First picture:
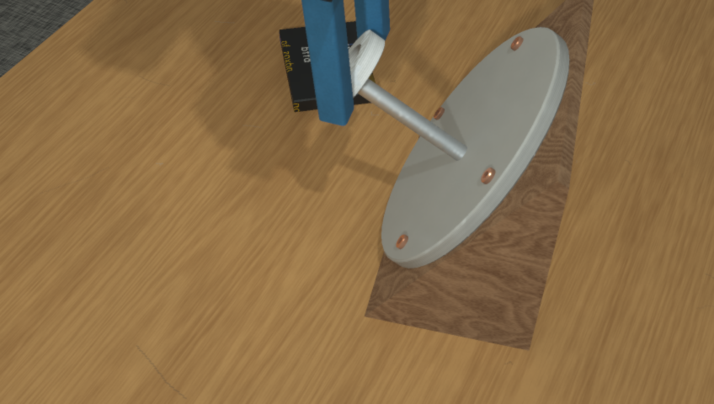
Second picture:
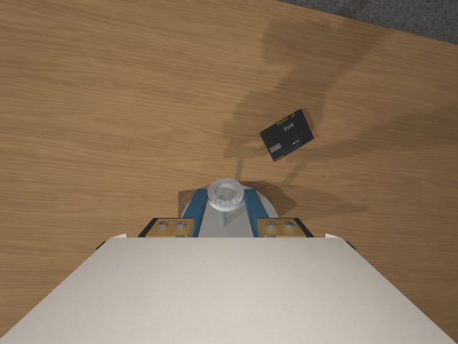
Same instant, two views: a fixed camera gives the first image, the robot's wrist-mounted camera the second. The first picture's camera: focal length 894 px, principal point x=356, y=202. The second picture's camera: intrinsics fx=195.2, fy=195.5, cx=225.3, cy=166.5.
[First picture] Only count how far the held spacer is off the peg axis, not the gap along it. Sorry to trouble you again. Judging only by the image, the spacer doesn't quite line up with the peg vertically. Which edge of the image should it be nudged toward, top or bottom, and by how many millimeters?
Bottom, 2.5 mm

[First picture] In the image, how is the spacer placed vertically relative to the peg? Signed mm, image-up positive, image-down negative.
+2.5 mm

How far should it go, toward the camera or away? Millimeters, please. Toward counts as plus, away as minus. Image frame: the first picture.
+1.9 mm

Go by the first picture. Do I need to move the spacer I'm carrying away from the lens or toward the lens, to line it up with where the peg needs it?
I need to move it toward the lens.
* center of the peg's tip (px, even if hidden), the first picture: x=361, y=84
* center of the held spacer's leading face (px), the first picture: x=360, y=75
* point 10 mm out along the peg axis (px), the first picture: x=338, y=69
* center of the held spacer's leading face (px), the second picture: x=225, y=196
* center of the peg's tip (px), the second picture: x=222, y=197
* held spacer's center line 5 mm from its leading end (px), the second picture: x=225, y=192
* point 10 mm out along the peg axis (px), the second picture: x=221, y=190
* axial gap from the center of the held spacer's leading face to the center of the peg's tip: 2.0 mm
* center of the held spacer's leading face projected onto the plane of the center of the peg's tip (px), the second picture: x=225, y=197
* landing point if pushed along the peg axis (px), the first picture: x=364, y=78

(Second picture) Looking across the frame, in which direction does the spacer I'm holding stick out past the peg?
To the right.

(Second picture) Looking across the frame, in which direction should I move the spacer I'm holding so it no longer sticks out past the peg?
To the left.
